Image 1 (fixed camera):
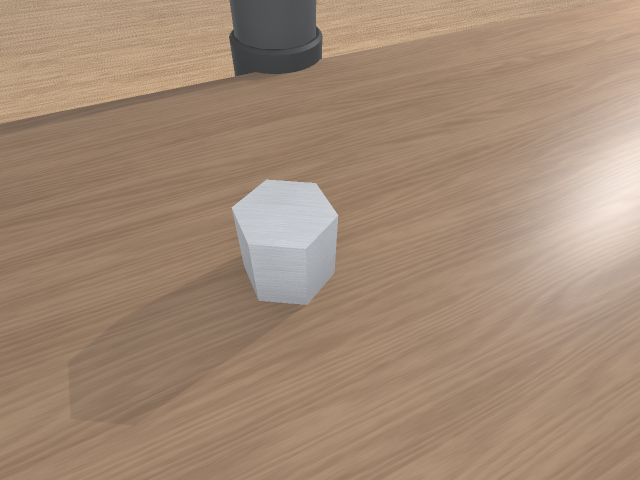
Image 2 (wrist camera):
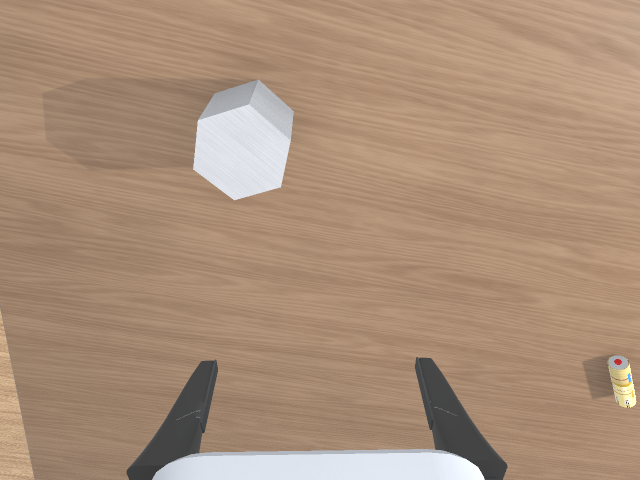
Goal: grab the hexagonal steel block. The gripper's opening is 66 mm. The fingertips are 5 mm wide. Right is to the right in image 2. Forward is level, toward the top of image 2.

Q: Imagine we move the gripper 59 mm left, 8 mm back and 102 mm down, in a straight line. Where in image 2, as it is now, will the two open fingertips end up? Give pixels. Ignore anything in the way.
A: (139, 227) and (265, 225)

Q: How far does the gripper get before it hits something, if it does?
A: All the way

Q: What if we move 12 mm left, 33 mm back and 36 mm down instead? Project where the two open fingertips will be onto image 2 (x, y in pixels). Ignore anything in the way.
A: (213, 353) and (364, 351)

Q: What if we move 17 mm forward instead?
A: (210, 327) and (421, 324)
